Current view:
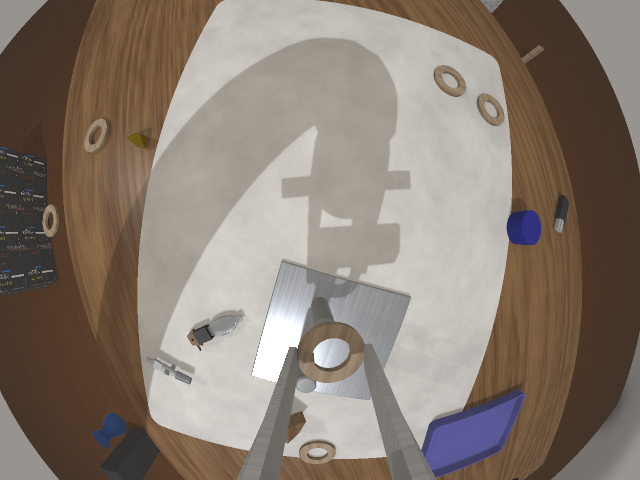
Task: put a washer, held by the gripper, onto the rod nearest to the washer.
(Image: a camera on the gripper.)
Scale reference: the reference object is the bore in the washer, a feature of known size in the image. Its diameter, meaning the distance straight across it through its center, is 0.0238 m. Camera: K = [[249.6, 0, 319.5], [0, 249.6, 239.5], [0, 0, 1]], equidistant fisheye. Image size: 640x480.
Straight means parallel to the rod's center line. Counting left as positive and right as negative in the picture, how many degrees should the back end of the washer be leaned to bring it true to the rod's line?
5°

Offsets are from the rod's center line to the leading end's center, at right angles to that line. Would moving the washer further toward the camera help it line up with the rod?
Yes

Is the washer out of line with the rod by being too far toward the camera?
No

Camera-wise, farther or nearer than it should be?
Farther

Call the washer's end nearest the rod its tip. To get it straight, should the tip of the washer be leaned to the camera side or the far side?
Lean it 4° to the far side.

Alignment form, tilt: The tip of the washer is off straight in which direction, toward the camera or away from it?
The tip is off straight by 4° toward the camera.
